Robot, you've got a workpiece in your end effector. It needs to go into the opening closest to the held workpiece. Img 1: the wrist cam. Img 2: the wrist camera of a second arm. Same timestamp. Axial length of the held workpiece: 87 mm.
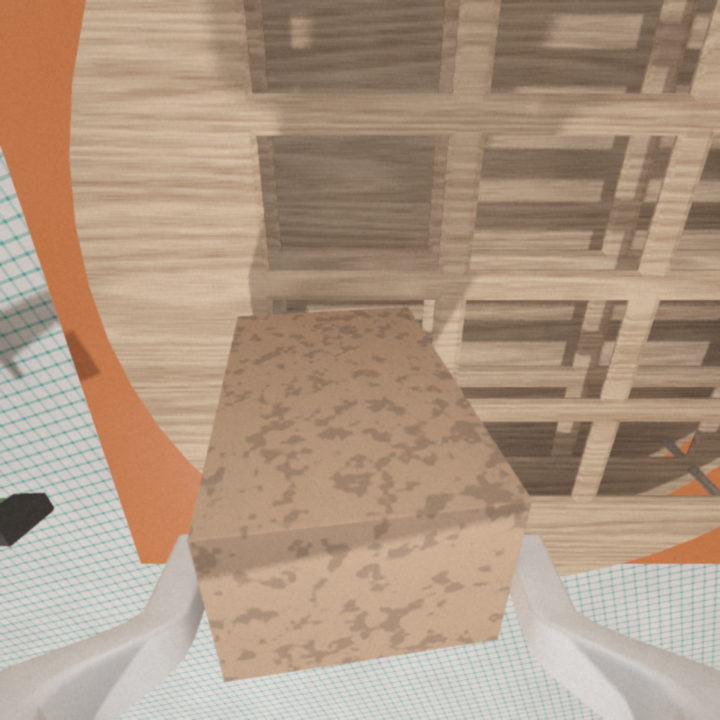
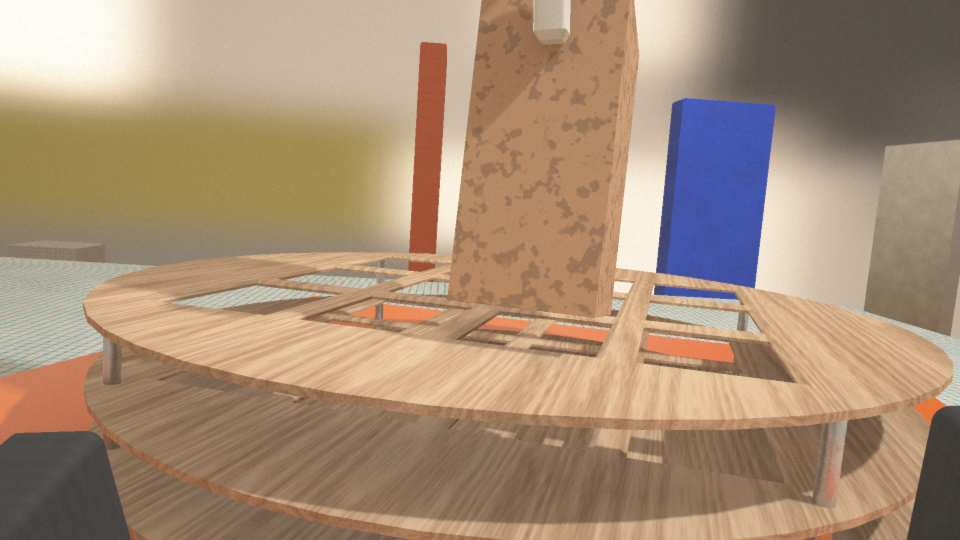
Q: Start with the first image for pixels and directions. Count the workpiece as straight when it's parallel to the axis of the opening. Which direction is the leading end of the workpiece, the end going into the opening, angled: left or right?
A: left
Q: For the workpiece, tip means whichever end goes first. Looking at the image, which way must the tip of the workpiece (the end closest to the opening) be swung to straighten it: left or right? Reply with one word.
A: right
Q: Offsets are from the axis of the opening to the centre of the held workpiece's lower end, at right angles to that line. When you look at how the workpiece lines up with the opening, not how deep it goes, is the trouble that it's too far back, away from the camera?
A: Yes
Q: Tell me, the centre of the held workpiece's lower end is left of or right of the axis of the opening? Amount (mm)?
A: 9.3 mm left
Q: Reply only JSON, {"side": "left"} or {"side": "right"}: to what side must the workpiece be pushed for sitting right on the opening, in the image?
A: {"side": "right"}
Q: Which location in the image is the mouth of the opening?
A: (354, 353)
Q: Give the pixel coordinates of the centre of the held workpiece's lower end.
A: (326, 364)
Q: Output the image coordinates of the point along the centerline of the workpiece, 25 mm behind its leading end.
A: (333, 404)
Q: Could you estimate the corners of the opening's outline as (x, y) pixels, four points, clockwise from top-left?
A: (271, 301), (435, 301), (427, 400), (281, 400)
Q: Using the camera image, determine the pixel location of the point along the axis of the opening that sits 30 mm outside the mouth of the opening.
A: (353, 399)
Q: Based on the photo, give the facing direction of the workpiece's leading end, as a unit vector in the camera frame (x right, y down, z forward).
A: [-0.15, -0.47, 0.87]
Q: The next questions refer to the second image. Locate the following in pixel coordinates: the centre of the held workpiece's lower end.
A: (537, 308)
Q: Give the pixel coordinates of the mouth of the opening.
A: (540, 328)
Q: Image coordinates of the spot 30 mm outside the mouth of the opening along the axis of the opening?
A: (548, 232)
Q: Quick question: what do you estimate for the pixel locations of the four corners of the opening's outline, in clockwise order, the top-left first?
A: (452, 337), (500, 308), (612, 320), (595, 355)
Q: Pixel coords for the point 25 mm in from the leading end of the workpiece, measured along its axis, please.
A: (546, 225)
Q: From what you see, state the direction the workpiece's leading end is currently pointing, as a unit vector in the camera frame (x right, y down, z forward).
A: [-0.11, 0.99, -0.02]
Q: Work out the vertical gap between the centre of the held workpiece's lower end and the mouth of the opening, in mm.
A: 7.8
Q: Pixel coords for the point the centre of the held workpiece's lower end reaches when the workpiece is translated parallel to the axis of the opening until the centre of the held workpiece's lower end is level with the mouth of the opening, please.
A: (535, 333)
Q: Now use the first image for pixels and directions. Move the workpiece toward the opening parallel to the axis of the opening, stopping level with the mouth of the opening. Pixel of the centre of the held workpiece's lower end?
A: (328, 354)
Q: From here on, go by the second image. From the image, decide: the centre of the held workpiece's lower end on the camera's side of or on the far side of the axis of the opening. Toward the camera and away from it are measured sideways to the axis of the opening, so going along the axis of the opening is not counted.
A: camera's side
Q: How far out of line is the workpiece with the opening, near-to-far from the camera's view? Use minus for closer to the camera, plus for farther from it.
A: -9.2 mm
